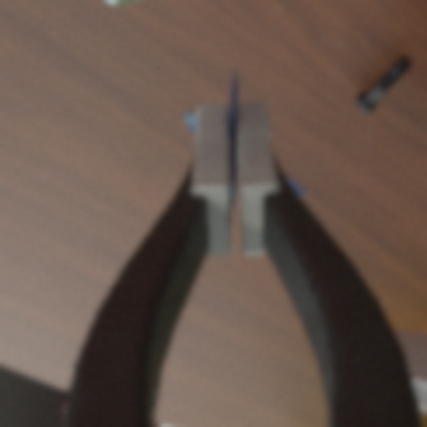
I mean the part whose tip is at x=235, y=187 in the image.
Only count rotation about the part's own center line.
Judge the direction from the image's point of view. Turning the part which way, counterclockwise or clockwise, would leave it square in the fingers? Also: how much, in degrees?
Counterclockwise, 9°
